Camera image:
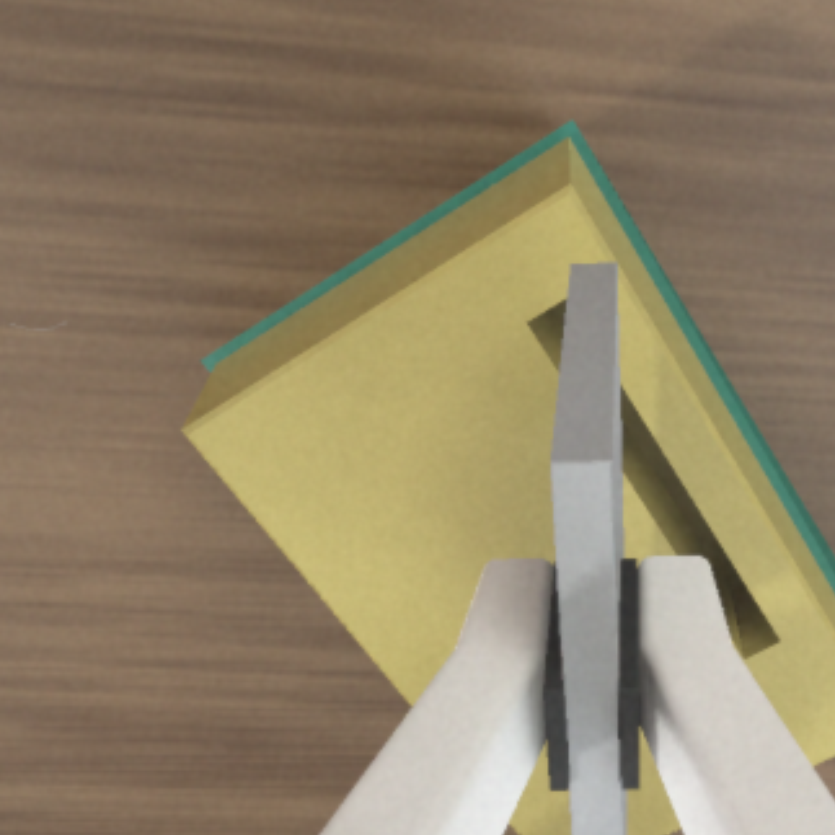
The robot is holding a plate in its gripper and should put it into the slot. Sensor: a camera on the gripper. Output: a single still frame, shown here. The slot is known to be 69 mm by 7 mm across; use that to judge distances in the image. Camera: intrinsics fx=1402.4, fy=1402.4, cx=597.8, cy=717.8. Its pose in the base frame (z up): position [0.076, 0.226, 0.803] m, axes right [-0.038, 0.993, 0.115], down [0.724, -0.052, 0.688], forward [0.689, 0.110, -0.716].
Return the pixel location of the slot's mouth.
(663, 494)
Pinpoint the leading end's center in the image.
(601, 489)
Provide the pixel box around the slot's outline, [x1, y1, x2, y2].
[526, 297, 781, 660]
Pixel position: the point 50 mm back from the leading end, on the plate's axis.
(594, 685)
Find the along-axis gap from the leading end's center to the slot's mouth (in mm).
10.2 mm
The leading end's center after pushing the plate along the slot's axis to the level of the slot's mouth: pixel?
(599, 460)
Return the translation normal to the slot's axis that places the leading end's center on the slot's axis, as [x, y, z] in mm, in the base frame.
[5.4, 10.1, 1.8]
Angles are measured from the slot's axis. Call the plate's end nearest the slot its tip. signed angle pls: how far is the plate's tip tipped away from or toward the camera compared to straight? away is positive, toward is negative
-2°
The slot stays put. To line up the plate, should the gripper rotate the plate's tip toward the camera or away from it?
Rotate the tip 2° away from the camera.
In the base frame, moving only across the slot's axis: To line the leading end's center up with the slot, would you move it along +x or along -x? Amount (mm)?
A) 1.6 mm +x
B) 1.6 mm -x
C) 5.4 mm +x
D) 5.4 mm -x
C
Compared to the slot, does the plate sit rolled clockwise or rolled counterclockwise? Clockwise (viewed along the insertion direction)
clockwise
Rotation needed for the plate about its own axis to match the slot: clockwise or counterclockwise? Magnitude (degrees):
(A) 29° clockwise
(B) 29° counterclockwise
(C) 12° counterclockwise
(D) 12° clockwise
B
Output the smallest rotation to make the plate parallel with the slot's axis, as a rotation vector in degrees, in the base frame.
[-3, -2, -1]
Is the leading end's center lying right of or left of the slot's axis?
left
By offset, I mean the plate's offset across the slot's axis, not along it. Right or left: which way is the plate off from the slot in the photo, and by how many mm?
Left, 9.3 mm
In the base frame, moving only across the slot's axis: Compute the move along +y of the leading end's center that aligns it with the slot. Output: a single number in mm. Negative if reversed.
+10.1
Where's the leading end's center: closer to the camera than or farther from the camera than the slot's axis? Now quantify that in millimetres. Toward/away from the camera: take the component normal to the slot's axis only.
closer, 6.9 mm
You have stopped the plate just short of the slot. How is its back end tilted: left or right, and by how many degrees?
Left, 3°
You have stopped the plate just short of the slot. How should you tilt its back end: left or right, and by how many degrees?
Right, 3°
